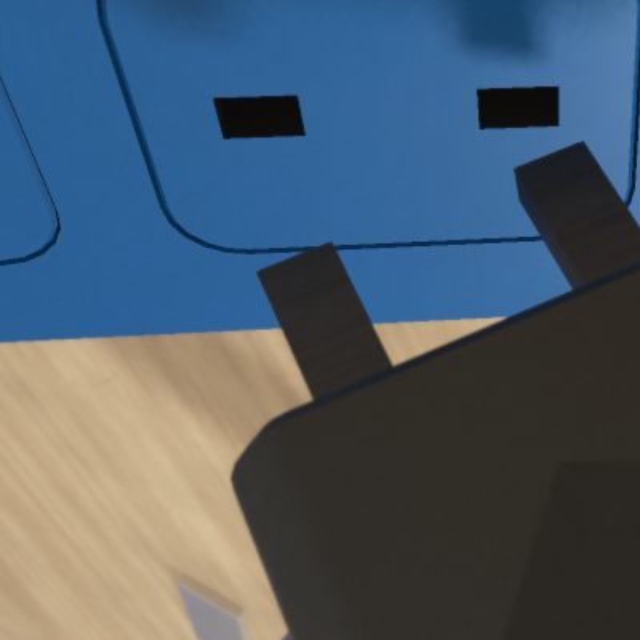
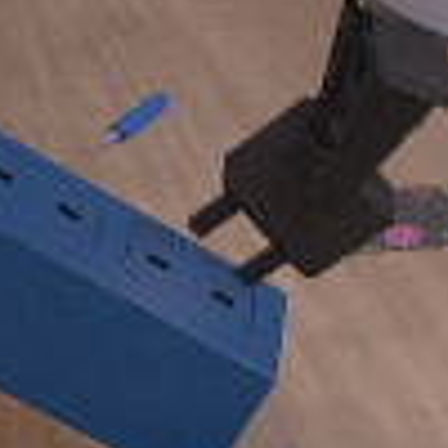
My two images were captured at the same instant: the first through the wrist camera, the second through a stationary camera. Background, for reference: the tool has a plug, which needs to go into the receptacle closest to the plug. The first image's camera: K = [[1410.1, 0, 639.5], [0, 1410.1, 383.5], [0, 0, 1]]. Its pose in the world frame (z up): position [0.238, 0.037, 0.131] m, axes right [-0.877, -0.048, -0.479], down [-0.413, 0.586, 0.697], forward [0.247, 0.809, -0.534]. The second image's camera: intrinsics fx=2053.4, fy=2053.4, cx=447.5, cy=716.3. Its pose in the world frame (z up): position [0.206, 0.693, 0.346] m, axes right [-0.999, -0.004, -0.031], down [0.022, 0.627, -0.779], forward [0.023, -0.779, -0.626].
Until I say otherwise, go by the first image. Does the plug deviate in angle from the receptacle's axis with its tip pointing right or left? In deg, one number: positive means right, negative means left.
-21
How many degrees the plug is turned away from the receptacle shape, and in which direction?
6° counterclockwise
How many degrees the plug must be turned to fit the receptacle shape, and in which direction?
6° clockwise
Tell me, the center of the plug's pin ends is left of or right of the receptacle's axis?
right
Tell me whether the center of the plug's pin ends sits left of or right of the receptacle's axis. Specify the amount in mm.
right, 3 mm
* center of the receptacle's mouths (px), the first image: [390, 112]
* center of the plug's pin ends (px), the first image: [426, 216]
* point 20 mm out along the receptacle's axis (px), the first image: [390, 291]
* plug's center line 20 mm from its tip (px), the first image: [526, 399]
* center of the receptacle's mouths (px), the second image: [190, 280]
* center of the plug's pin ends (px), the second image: [217, 254]
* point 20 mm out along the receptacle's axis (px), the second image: [222, 229]
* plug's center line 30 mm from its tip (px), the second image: [294, 199]
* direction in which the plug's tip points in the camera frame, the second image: [-0.80, 0.46, 0.38]
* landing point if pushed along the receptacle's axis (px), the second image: [198, 285]
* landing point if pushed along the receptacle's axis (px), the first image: [424, 113]
